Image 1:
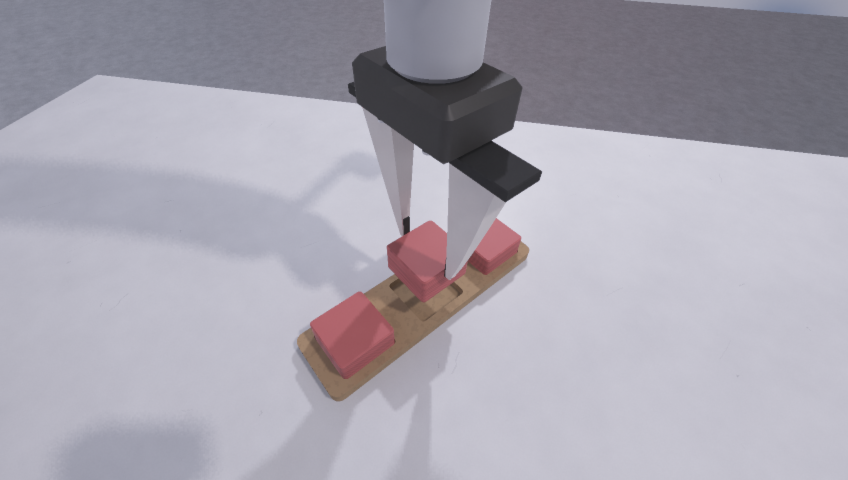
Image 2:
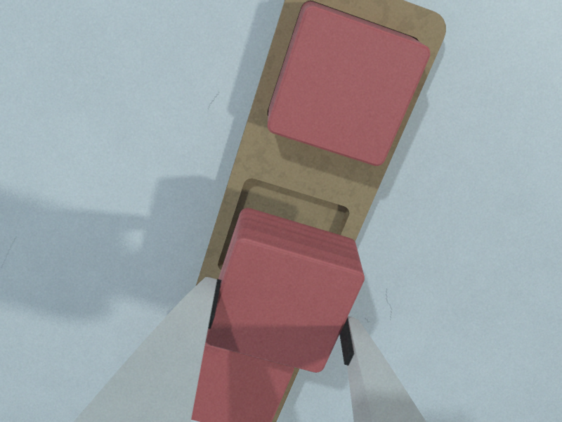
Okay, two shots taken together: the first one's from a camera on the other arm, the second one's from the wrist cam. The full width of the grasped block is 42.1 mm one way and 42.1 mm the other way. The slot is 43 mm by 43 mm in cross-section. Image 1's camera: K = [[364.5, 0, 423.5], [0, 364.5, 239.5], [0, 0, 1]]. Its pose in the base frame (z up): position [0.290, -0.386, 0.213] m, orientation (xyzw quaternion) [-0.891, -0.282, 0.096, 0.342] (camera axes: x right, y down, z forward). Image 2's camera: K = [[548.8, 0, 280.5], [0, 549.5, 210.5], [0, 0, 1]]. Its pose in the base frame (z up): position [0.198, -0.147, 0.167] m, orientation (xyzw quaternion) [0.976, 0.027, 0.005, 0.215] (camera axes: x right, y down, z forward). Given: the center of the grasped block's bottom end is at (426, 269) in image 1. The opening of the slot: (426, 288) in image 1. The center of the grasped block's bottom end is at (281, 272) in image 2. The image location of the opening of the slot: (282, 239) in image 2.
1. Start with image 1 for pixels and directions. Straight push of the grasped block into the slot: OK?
Yes. It's lined up and straight, so guide it straight in.
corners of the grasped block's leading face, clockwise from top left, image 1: (388, 266), (429, 241), (465, 272), (423, 302)
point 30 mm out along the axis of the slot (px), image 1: (427, 265)
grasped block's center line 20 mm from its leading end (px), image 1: (427, 252)
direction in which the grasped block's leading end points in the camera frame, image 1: [-0.02, 0.66, 0.75]
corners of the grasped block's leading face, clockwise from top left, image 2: (244, 207), (354, 240), (315, 330), (213, 302)
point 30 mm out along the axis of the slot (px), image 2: (282, 279)
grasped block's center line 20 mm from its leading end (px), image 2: (282, 304)
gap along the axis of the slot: 24.6 mm
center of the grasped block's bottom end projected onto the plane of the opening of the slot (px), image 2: (281, 240)
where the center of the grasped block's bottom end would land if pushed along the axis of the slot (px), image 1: (425, 288)
